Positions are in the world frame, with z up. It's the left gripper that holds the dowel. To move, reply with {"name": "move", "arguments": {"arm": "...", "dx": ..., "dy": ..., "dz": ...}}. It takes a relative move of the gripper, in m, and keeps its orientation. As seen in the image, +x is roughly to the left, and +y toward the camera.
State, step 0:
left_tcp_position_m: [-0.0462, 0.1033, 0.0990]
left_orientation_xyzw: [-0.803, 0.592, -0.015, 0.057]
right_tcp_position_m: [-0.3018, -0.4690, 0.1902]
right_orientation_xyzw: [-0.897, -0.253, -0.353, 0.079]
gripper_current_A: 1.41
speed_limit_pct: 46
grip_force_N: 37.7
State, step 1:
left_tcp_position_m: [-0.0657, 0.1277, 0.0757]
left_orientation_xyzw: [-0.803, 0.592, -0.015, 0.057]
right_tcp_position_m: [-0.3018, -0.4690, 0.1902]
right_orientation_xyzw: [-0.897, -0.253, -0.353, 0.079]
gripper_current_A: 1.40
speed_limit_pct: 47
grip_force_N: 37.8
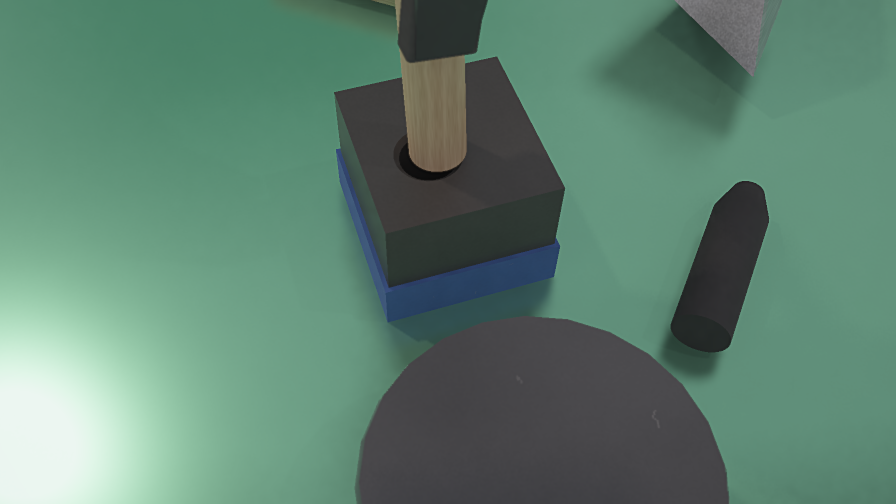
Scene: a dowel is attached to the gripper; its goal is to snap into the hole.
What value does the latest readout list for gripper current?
1.40 A
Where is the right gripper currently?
[-0.3018, -0.4690, 0.1902]
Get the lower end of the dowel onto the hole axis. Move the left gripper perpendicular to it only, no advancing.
{"name": "move", "arguments": {"arm": "left", "dx": 0.0022, "dy": 0.0007, "dz": 0.0000}}
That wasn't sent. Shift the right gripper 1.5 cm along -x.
{"name": "move", "arguments": {"arm": "right", "dx": -0.0150, "dy": 0.0000, "dz": 0.0000}}
